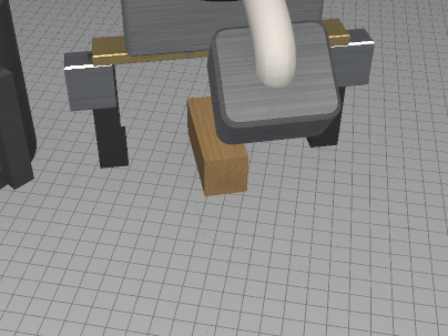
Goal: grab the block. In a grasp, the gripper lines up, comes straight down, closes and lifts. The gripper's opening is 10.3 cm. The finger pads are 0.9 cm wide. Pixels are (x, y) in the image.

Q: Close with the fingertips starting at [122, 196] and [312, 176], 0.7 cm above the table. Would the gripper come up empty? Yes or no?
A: No
